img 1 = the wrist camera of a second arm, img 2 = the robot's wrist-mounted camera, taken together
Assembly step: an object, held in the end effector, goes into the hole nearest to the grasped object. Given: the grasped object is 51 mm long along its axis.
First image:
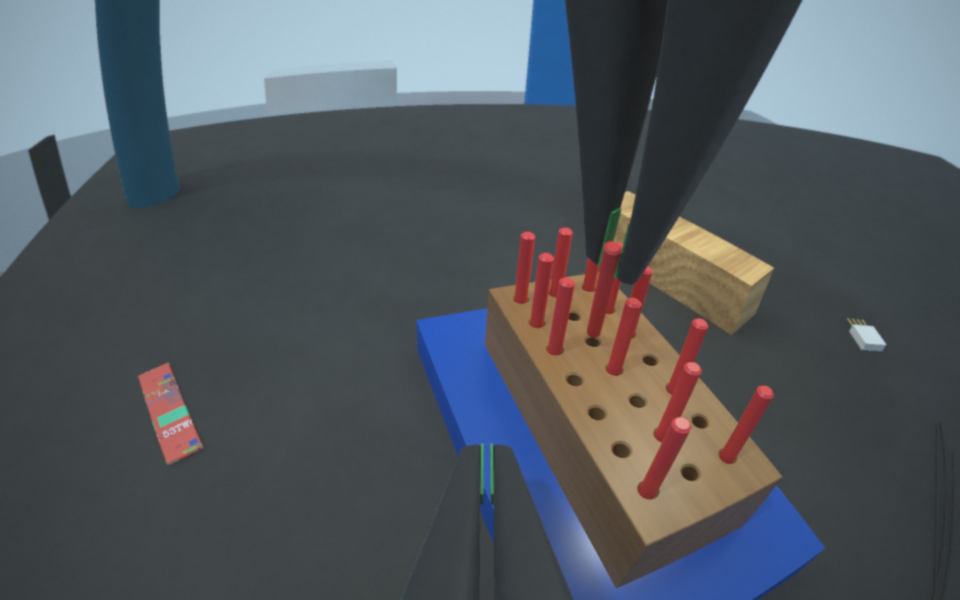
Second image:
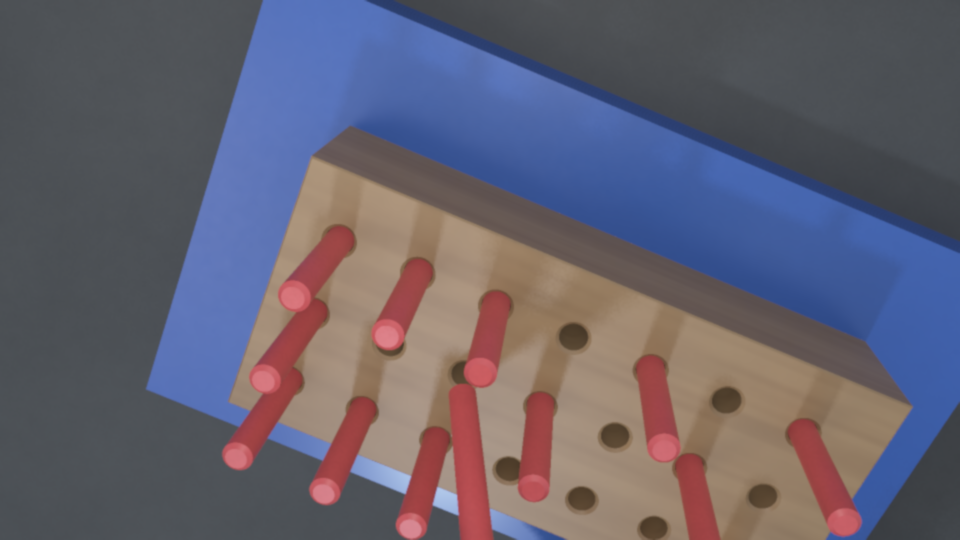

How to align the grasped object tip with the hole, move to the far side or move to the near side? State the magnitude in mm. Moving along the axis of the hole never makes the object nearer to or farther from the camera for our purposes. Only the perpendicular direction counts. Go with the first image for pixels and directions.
Far side, 0.9 mm
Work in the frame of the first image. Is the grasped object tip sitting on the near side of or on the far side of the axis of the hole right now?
Near side
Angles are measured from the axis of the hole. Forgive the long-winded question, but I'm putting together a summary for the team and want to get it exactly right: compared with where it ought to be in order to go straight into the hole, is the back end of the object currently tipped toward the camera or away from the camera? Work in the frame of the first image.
Toward
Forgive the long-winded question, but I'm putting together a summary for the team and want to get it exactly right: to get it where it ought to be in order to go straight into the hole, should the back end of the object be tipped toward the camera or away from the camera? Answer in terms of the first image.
Away
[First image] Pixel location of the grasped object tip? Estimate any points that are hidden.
(593, 332)
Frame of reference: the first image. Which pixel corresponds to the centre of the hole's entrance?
(592, 341)
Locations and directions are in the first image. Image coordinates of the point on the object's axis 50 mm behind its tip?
(613, 248)
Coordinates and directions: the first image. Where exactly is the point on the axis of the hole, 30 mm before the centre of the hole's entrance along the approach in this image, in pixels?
(608, 276)
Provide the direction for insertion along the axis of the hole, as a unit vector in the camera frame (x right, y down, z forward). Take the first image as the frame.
[-0.06, 0.81, 0.58]
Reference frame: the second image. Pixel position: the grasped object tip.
(462, 391)
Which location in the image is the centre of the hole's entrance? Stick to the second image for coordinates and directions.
(464, 375)
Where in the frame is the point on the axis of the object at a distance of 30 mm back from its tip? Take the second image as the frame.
(474, 513)
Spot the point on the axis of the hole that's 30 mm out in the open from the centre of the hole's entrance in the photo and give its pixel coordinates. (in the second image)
(444, 452)
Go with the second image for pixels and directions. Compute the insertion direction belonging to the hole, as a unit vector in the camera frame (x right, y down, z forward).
[0.10, -0.33, 0.94]
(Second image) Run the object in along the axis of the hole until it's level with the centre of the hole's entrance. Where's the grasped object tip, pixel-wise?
(464, 380)
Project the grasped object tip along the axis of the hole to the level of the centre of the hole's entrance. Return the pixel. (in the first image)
(591, 342)
